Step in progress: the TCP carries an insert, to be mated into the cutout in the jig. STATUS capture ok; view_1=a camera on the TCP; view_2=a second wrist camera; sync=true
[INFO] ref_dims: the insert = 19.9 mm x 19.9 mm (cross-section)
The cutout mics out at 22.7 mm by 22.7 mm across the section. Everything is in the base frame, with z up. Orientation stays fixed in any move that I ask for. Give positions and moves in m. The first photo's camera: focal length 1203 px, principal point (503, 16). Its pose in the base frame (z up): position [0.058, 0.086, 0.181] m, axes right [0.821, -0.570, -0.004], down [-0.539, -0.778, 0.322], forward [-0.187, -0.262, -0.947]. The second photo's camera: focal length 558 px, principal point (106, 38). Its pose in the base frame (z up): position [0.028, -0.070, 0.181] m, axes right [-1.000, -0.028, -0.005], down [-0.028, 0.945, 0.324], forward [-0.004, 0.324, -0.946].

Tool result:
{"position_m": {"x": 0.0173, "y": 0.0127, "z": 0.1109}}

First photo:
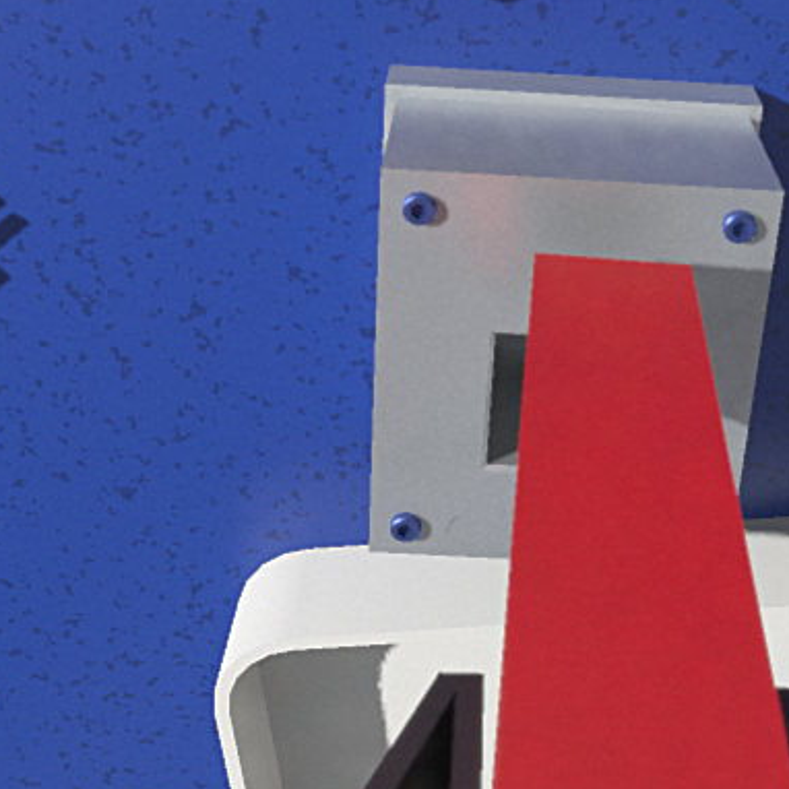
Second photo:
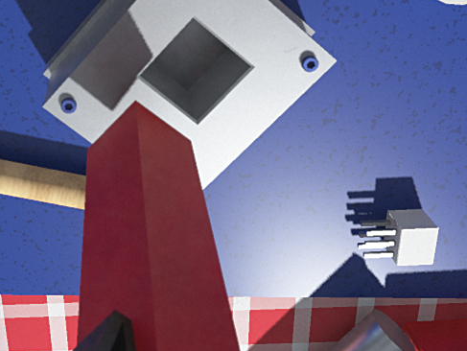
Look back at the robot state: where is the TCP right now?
{"x": 0.0173, "y": 0.0127, "z": 0.1109}

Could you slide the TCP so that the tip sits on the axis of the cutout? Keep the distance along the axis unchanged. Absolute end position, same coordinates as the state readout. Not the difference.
{"x": 0.0014, "y": -0.0033, "z": 0.1109}
